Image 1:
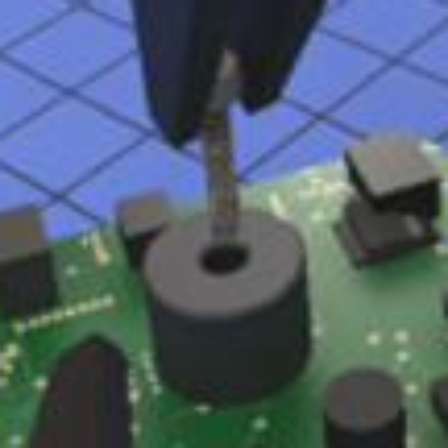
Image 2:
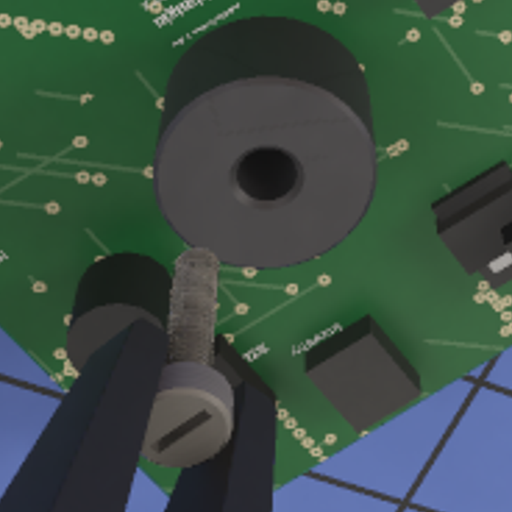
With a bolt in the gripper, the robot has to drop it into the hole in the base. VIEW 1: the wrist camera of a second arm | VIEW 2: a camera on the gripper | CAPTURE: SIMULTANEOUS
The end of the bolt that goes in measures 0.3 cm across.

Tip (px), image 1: (226, 228)
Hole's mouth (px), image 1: (223, 256)
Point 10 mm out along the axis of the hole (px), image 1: (214, 175)
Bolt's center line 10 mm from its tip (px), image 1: (217, 142)
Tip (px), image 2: (197, 265)
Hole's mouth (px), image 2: (267, 178)
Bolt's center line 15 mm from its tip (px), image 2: (184, 396)
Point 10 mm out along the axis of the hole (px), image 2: (265, 248)
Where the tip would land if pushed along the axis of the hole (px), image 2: (202, 210)
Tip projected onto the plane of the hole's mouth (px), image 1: (233, 291)

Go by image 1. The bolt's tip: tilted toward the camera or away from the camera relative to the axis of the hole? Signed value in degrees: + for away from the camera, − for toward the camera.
0

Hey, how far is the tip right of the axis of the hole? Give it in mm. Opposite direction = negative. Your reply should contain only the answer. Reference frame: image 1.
0.6

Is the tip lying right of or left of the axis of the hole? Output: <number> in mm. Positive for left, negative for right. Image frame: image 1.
-0.6

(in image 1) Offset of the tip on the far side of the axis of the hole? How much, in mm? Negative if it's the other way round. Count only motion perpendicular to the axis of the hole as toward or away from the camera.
-5.2

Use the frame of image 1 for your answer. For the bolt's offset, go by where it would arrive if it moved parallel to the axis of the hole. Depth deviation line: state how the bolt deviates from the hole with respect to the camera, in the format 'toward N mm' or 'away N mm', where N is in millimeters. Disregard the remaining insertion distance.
toward 5.2 mm
